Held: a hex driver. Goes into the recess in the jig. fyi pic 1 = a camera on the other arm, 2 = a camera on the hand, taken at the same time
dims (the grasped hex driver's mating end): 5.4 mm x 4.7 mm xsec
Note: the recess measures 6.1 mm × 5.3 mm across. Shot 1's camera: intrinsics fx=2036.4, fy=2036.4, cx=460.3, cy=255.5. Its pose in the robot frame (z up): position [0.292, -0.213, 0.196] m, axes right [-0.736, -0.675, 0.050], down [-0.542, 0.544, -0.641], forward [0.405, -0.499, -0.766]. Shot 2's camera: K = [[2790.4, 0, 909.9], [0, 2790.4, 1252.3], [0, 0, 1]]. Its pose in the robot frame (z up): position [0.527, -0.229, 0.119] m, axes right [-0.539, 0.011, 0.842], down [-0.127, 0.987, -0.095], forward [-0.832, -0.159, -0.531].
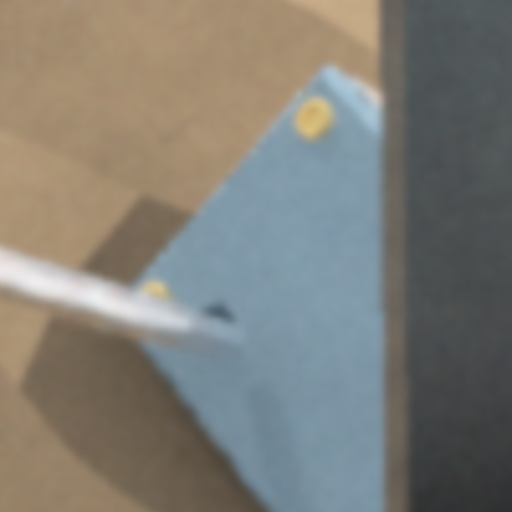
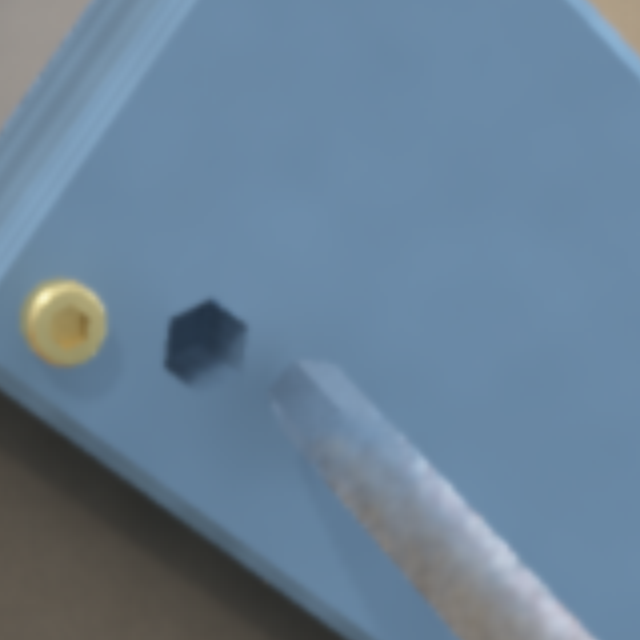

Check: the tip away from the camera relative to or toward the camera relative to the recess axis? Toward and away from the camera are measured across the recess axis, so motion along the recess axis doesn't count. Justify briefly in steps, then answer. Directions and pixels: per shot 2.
Shot 2: tip at x=307, y=396, recess at x=205, y=346
Shot 1: tip at x=232, y=343, recess at x=214, y=326
Let g be the gap along the axis, d the offset away from shot 2's camera, and s the offset downward in shot 2
s ≈ -1.2 mm
In shot 2 it looks 6.6 mm out along the axis: 0.5 g + 0.86 d + 0.01 s = 6.6
In shot 1 it looks -2.8 mm out along the axis: 0.6 g - 0.73 d + 0.31 s = -2.8
Solving: g = 3.1 mm, d = 5.9 mm
So: away
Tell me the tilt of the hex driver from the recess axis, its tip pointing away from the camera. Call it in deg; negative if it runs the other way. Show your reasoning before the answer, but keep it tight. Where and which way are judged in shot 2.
If it were straight, the hex driver would be seen about 32° from end-on
It's seen about 25° from end-on
Its rear end leans 32 - 25 = 7° toward the camera, so its tip points away from the camera
So: 7
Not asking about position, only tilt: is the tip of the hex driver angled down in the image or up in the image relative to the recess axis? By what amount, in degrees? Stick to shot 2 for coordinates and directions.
6° up
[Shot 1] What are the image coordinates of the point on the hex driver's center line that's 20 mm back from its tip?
x=111, y=307
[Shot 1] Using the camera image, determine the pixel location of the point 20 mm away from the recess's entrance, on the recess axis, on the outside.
x=116, y=290
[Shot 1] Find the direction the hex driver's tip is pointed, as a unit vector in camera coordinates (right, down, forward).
[0.61, 0.24, 0.76]
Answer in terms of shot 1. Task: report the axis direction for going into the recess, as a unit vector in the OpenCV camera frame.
[0.47, 0.23, 0.85]
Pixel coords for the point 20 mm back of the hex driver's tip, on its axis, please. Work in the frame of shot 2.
x=409, y=509
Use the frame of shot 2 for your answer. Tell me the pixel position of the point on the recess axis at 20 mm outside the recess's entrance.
x=356, y=454
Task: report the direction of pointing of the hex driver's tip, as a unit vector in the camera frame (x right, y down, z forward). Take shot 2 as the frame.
[-0.45, -0.55, 0.70]
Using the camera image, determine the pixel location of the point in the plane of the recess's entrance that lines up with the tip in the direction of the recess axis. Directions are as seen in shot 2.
x=284, y=380
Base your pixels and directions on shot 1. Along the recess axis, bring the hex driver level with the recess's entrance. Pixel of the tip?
x=246, y=348
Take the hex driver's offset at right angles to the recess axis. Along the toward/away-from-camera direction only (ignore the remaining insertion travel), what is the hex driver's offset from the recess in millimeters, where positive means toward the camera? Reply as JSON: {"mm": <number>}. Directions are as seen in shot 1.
{"mm": 5.8}
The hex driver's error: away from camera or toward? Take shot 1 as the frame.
Toward the camera.
